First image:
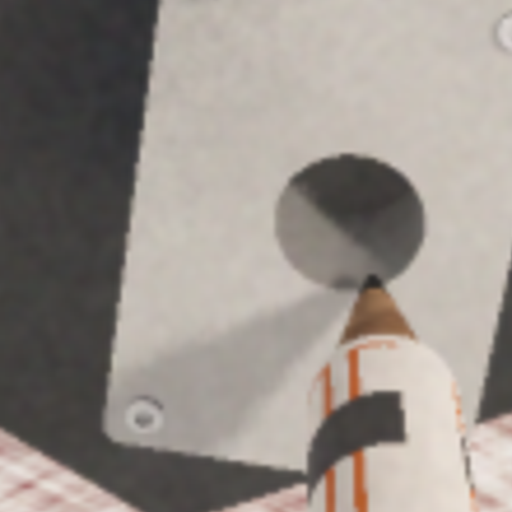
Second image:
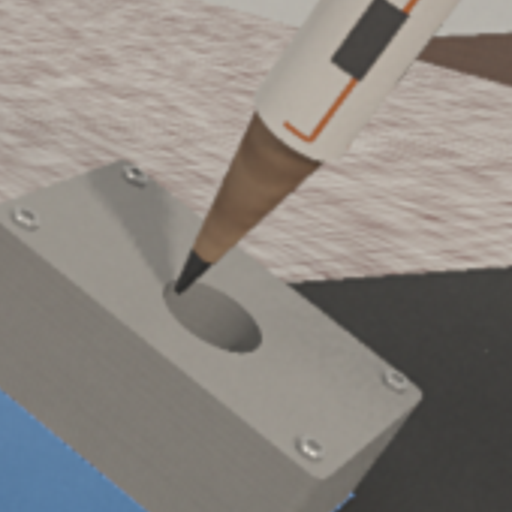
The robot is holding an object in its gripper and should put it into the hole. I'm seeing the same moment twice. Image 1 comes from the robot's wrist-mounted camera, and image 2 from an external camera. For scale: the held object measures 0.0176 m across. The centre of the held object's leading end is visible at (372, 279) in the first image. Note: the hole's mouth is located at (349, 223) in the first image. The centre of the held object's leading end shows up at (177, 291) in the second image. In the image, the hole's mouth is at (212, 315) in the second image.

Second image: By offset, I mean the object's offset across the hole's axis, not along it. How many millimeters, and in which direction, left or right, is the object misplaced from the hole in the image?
7.7 mm, left
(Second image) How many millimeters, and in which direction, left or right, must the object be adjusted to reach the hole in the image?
7.7 mm, right
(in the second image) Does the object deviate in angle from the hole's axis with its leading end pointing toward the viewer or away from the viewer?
Away
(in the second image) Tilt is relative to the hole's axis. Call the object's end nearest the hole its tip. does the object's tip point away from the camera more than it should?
yes
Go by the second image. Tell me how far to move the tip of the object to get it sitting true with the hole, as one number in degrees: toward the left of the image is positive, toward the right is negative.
-5°
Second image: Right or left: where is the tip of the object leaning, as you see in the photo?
left
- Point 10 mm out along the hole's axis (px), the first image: (347, 257)
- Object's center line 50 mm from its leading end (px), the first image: (386, 451)
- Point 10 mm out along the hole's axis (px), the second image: (239, 271)
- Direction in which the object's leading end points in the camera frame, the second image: [-0.49, 0.58, 0.66]
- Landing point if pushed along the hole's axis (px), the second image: (173, 298)
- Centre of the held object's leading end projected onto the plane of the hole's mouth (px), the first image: (372, 273)
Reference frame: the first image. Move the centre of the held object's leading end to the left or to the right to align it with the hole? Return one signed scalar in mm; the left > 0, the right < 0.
3.4
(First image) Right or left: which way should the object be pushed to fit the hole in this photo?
It should be pushed to the left.
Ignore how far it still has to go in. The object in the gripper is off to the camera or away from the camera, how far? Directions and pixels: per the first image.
Away from the camera, 7.3 mm.
